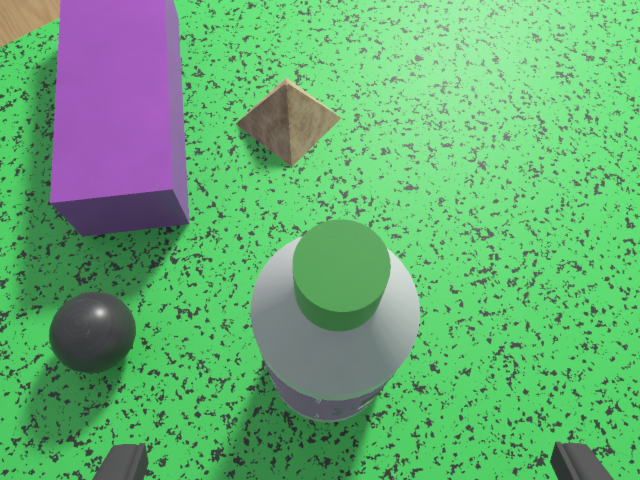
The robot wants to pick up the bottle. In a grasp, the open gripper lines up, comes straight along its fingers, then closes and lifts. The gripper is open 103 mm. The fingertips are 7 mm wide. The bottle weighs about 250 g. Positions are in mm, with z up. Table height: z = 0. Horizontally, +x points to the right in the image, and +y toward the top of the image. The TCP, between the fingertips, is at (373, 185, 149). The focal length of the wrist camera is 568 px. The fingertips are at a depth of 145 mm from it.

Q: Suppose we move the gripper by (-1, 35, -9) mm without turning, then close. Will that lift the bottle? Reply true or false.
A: false

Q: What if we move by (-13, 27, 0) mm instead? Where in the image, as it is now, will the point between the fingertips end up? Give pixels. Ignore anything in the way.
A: (302, 345)
